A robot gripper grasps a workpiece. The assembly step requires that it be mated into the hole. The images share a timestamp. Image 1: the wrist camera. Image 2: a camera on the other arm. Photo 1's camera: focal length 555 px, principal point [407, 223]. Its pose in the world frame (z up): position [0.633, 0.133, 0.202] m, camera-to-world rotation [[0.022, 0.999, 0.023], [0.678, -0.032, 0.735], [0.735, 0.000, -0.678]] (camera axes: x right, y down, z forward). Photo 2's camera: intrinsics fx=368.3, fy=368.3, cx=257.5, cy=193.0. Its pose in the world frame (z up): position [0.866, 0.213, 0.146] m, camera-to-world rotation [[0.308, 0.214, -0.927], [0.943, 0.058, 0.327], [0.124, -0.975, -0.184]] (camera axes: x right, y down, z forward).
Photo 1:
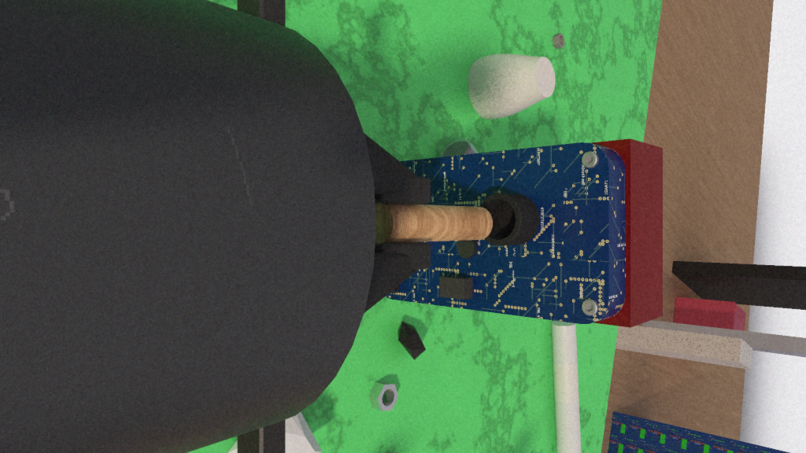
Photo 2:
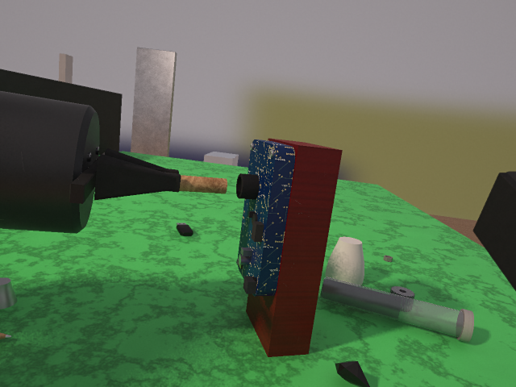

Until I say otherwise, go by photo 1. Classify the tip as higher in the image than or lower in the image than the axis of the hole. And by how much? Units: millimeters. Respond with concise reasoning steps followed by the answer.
Tip at [478, 223], hole at [497, 219]
Gap along the axis ≈ 9.3 mm
Pushed straight in, it lands at [496, 223]
Its miss has a component of 3.9 px down in the image
Scale that way ≈ 3.19 px/mm
Offset = 3.9 / 3.19 = 1.2 mm
Answer: 1.2 mm lower
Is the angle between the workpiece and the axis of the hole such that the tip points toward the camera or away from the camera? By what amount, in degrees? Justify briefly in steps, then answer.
Tip at [478, 223]
30 mm back along its center line: [411, 223]
If it were straight, that would be at [412, 223]
The difference has a component of 0.3 px away from the camera
At about 2.83 px/mm, that's 0.3 / 2.83 = 0.1 mm
Its rear end leans asin(0.1 / 30) = 0° that way
Answer: 0°
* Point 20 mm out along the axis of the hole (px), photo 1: [458, 219]
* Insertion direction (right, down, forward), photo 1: [0.68, 0.00, 0.73]
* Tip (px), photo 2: [225, 186]
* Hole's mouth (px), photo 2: [239, 185]
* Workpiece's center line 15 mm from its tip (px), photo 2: [202, 184]
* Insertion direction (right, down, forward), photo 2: [0.95, 0.06, 0.30]
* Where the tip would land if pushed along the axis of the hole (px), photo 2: [239, 187]
